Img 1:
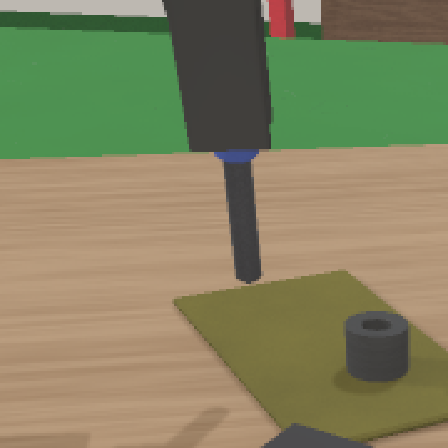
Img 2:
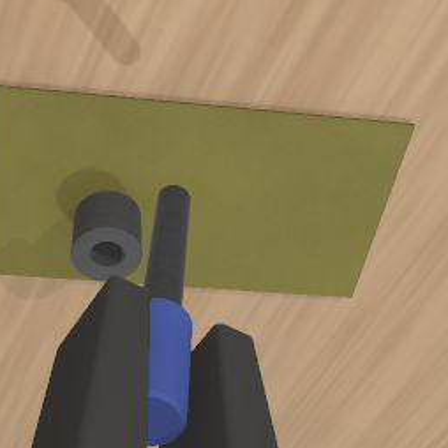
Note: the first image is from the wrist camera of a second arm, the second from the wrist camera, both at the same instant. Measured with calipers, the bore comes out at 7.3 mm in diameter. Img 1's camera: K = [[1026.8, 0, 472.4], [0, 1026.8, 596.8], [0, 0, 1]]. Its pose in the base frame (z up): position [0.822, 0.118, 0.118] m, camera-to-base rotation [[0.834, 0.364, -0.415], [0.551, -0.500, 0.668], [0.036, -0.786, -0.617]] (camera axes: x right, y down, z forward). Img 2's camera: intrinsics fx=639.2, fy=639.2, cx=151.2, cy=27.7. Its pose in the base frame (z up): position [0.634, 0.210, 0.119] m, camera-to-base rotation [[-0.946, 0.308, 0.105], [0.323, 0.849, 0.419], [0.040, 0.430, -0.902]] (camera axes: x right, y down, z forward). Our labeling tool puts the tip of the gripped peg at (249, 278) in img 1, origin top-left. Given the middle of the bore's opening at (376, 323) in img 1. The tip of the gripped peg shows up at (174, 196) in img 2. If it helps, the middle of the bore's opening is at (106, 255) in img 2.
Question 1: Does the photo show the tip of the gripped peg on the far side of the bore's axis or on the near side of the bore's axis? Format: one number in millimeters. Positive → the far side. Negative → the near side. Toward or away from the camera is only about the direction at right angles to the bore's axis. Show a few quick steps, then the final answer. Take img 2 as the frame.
Img 2: tip at (174, 196), bore at (106, 255)
Img 1: tip at (249, 278), bore at (376, 323)
Let g be the gap along the axis, d the offset away from img 2's camera, and s the offset to the right in img 2
s ≈ 13.9 mm
In img 2 it looks -10.3 mm out along the axis: 0.71 g + 0.71 d - 0.05 s = -10.3
In img 1 it looks -29.5 mm across the axis (right is positive): 0.83 d - 0.55 s = -29.5
Solving: g = 12.8 mm, d = -26.3 mm
Answer: -26.3
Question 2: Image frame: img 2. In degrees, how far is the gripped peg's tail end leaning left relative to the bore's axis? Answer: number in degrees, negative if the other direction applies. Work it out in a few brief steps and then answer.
Tip at (174, 196)
30 mm back along its center line: (158, 325)
If it were straight, that would be at (189, 337)
The difference has a component of 30.7 px left
At about 7.08 px/mm, that's 30.7 / 7.08 = 4.3 mm
Its tail end leans asin(4.3 / 30) = 8° that way, so its tip points right
Answer: 8
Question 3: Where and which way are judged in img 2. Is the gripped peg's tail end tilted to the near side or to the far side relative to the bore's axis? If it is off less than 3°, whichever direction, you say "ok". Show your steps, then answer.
Tip at (174, 196)
30 mm back along its center line: (158, 325)
If it were straight, that would be at (189, 337)
The difference has a component of 10.9 px to the near side
At about 4.95 px/mm, that's 10.9 / 4.95 = 2.2 mm
Its tail end leans asin(2.2 / 30) = 4° that way, so its tip points to the far side
Answer: Near side
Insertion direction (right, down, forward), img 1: [-0.04, 0.79, 0.62]
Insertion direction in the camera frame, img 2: [-0.04, -0.43, 0.90]
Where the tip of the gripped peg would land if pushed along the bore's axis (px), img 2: (169, 155)
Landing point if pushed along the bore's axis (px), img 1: (254, 328)
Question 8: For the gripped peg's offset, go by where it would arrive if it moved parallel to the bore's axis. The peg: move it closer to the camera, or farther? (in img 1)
Farther
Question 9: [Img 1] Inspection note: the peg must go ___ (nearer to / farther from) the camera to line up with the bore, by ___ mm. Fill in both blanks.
Farther from, 1.2 mm
